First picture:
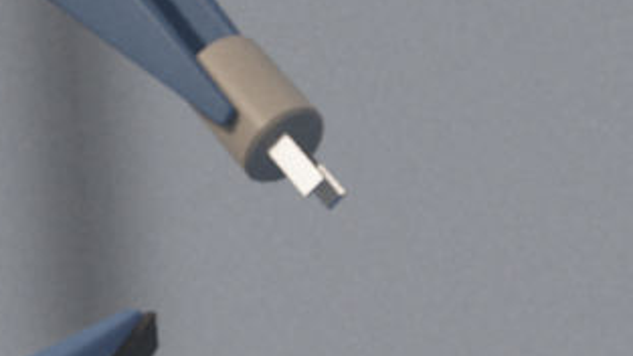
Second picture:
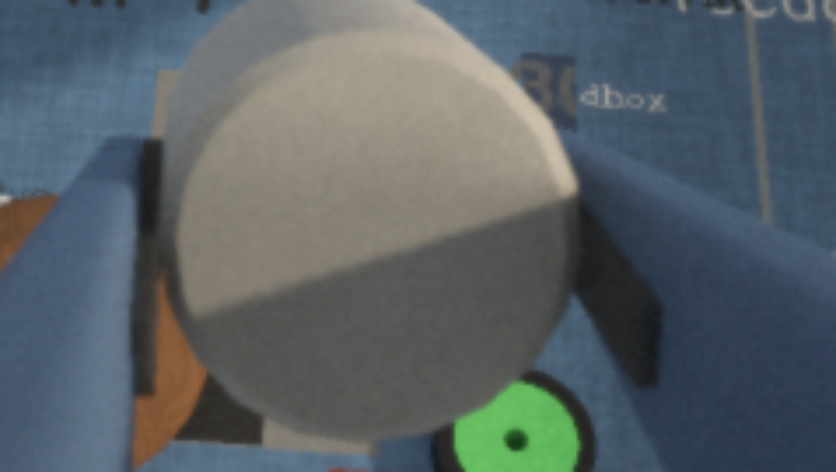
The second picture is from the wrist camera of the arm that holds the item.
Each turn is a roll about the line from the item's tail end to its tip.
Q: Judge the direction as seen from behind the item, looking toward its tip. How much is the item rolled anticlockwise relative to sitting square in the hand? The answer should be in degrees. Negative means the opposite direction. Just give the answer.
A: 15
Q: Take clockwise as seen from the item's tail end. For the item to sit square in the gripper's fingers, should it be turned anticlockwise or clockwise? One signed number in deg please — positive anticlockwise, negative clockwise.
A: -15
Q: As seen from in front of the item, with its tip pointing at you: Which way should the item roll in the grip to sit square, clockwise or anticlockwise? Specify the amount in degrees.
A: anticlockwise, 15°
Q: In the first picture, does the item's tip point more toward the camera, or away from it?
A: toward
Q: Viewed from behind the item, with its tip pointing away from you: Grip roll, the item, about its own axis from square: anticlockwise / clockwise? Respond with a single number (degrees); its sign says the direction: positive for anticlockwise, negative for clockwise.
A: 15
